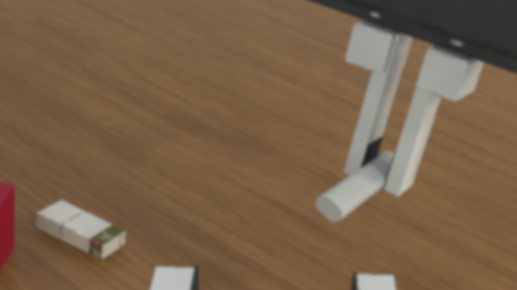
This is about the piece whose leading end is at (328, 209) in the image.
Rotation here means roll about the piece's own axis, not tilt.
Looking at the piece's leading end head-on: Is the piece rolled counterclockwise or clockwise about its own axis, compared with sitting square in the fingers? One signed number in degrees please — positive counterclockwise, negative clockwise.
-17.8

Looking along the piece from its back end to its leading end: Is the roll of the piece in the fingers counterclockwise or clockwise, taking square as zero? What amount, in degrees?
17.8 deg counterclockwise
